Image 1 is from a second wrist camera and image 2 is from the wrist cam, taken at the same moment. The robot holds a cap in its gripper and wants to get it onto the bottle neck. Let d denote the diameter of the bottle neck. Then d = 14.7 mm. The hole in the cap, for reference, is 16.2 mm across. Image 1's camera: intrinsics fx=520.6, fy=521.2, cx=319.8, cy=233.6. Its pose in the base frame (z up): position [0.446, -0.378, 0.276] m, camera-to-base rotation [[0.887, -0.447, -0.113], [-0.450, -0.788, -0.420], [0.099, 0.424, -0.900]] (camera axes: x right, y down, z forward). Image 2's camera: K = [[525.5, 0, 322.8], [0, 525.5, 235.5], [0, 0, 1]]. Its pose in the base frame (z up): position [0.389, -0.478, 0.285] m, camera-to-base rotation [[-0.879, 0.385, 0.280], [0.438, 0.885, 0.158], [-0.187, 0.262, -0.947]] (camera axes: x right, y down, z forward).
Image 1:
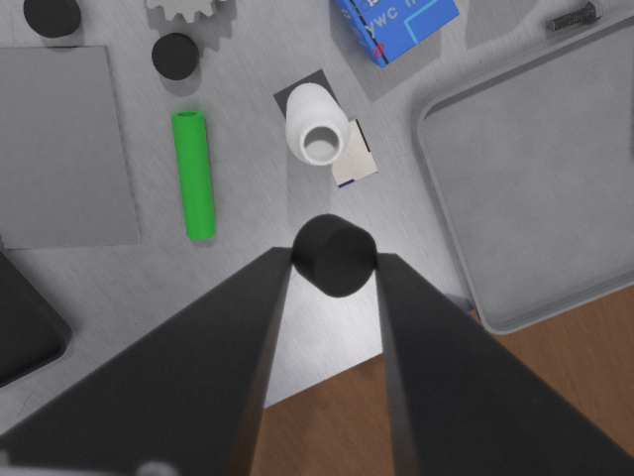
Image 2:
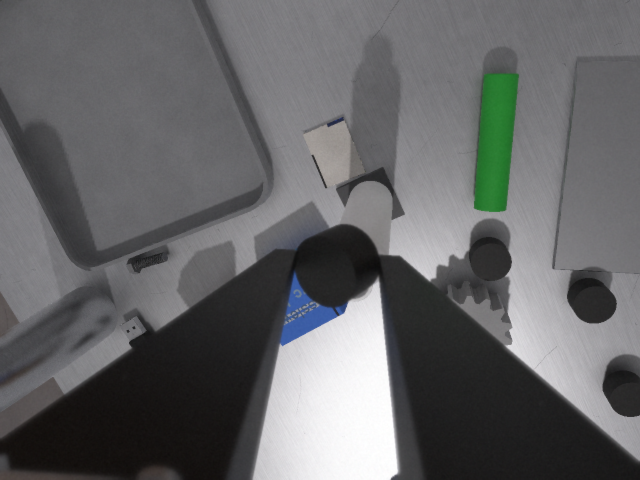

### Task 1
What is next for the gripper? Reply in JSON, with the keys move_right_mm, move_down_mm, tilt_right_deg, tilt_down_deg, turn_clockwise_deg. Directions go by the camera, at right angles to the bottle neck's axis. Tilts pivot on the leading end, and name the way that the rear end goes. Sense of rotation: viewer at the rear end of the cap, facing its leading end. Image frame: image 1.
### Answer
{"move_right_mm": 1.7, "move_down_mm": -24.0, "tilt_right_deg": -27, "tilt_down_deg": -1, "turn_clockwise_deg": 0}
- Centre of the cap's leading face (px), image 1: (322, 247)
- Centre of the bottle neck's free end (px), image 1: (321, 144)
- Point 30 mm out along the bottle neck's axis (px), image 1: (327, 164)
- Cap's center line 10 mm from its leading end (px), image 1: (340, 259)
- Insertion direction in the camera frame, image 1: [-0.06, -0.35, 0.94]
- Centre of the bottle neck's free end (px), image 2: (352, 284)
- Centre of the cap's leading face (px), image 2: (349, 257)
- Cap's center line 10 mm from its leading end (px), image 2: (330, 268)
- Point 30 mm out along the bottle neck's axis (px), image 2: (343, 325)
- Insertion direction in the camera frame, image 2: [0.15, -0.34, 0.93]
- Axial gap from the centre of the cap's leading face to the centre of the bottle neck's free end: 32.6 mm
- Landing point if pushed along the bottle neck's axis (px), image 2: (359, 221)
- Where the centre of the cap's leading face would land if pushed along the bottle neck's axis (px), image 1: (316, 212)
